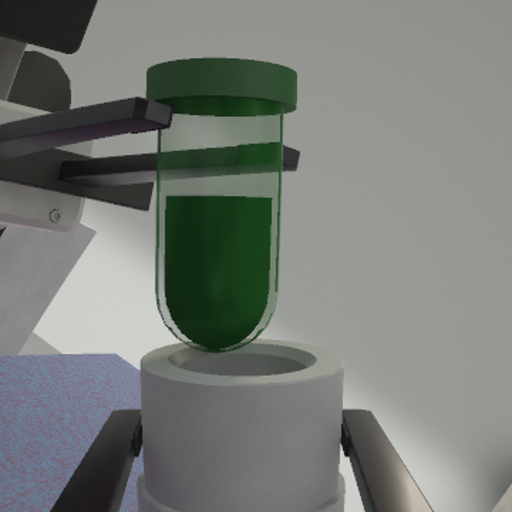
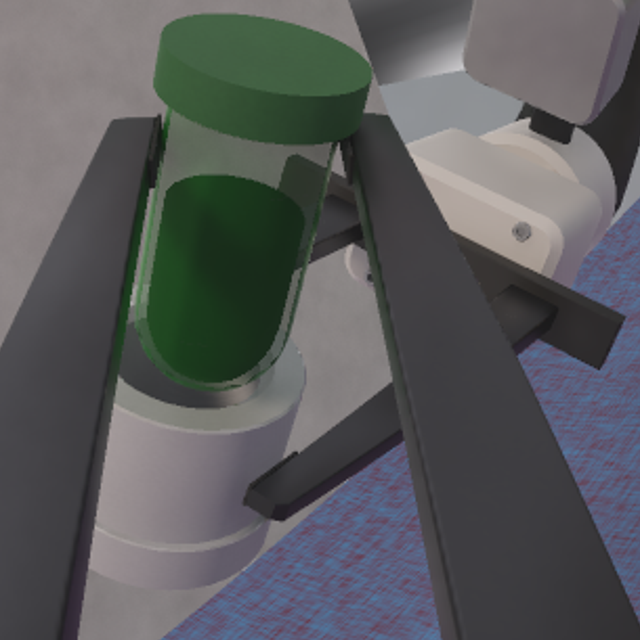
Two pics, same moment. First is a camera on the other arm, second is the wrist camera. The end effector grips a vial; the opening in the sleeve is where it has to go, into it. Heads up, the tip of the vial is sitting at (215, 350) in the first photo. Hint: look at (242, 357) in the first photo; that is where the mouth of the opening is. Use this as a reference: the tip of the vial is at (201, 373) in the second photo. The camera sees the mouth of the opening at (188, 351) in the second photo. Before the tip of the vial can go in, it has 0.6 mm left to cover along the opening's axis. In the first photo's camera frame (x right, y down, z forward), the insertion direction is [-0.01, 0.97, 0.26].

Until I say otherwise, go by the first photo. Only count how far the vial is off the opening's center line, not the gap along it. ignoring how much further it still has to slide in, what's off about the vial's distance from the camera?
it's too far

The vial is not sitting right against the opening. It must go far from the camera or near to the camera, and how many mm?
Near to the camera, by 4 mm.

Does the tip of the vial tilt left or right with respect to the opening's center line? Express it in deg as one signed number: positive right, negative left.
-1

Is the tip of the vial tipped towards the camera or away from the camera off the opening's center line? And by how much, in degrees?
1 degree towards
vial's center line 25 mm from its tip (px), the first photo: (218, 224)
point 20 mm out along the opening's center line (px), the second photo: (211, 248)
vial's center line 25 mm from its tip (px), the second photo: (228, 240)
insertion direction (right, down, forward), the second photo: [-0.21, 0.90, 0.38]
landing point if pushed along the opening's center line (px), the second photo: (200, 375)
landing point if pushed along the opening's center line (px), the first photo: (215, 353)
